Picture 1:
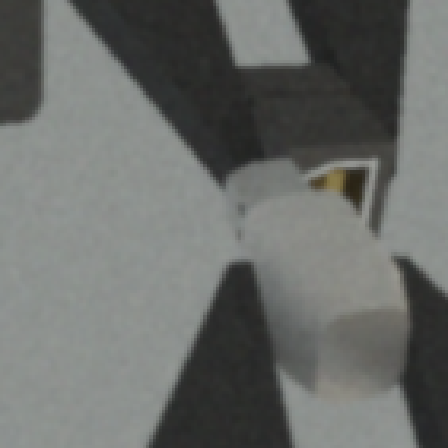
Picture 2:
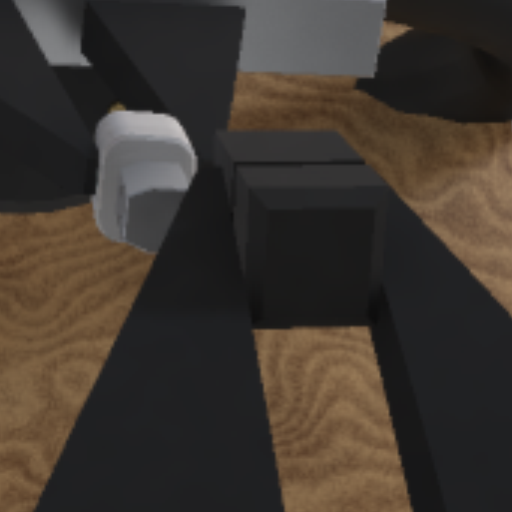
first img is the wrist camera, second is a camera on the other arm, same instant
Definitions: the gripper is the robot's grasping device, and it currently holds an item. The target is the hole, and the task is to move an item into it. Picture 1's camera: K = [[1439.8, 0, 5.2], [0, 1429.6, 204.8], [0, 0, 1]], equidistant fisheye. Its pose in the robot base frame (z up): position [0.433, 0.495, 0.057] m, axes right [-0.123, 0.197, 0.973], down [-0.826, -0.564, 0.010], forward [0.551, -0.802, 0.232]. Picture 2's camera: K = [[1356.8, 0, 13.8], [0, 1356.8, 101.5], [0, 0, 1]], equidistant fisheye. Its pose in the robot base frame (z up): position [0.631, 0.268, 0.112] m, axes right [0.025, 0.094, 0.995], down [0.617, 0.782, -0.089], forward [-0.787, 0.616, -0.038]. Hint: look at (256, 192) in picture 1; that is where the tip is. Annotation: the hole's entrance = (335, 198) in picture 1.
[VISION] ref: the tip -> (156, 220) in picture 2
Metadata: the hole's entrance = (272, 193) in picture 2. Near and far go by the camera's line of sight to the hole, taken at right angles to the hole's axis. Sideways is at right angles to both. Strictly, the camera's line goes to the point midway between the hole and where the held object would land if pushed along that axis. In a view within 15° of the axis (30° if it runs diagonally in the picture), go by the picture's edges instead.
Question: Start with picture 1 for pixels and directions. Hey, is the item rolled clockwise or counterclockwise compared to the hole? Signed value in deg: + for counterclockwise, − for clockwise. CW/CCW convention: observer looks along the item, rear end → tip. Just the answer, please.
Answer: 5
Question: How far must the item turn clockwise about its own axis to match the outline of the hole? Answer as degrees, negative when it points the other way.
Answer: 5
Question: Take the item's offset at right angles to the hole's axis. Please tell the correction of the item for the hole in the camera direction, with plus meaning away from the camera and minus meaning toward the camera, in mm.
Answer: +11.3 mm
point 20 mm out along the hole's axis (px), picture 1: (402, 291)
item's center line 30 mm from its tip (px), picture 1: (357, 349)
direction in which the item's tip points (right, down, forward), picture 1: [-0.18, -0.50, 0.85]
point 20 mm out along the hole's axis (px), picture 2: (243, 148)
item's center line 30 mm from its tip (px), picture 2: (134, 154)
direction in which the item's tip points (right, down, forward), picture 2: [0.00, 0.22, -0.98]
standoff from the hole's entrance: 5.4 mm
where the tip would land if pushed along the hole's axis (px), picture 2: (161, 235)
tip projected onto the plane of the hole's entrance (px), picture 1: (241, 169)
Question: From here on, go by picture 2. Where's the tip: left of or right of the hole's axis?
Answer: left
